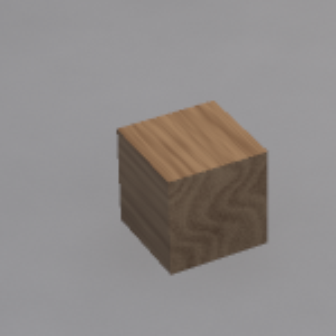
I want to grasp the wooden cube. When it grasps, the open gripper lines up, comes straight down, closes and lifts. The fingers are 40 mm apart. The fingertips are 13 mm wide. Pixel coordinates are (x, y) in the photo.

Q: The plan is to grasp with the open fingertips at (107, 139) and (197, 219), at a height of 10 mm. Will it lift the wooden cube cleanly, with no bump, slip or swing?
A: No
